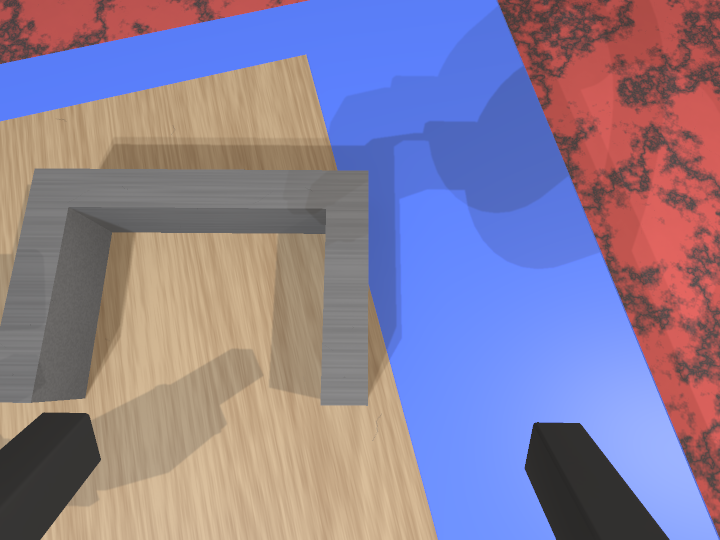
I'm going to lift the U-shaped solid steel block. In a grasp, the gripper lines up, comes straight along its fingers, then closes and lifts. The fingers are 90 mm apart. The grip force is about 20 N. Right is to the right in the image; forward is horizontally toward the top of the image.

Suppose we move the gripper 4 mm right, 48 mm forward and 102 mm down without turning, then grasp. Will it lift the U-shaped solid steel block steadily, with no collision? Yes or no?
No

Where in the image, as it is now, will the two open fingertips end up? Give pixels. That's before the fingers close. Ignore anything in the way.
(253, 299) and (444, 302)

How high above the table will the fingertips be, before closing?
12 mm

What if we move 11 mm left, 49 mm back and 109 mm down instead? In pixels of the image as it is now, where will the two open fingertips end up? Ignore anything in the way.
(207, 523) and (416, 528)

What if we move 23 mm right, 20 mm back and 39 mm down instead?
(247, 490) and (561, 497)

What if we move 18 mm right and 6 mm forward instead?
(184, 408) and (611, 417)

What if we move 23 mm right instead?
(204, 438) and (638, 447)

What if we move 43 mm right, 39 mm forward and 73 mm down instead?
(329, 307) and (555, 311)
